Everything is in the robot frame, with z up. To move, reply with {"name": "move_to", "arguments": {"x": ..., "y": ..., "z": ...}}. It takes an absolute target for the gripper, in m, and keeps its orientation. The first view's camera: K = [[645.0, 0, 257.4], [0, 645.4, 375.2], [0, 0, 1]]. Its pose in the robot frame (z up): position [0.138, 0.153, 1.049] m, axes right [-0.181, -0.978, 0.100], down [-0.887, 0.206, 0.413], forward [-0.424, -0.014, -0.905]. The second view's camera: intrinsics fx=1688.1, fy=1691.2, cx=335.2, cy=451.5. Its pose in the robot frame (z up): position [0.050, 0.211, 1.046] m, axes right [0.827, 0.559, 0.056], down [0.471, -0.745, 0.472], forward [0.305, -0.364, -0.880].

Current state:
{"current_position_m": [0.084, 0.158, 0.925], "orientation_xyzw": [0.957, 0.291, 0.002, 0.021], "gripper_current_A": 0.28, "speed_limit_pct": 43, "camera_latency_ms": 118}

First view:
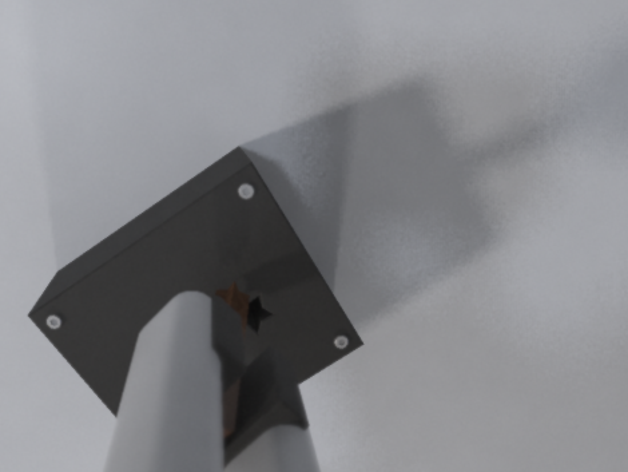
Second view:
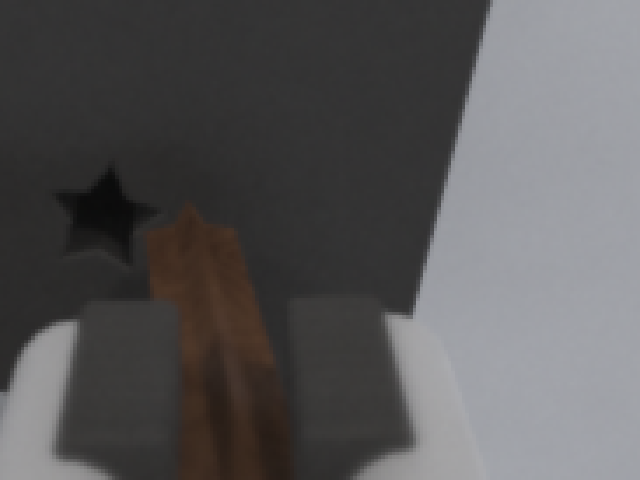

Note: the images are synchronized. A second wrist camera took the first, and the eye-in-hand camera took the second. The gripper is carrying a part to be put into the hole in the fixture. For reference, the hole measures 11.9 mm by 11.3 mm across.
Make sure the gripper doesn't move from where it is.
{"name": "move_to", "arguments": {"x": 0.084, "y": 0.158, "z": 0.925}}
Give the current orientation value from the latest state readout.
[0.957, 0.291, 0.002, 0.021]
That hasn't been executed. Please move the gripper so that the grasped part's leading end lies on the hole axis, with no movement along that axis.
{"name": "move_to", "arguments": {"x": 0.076, "y": 0.153, "z": 0.925}}
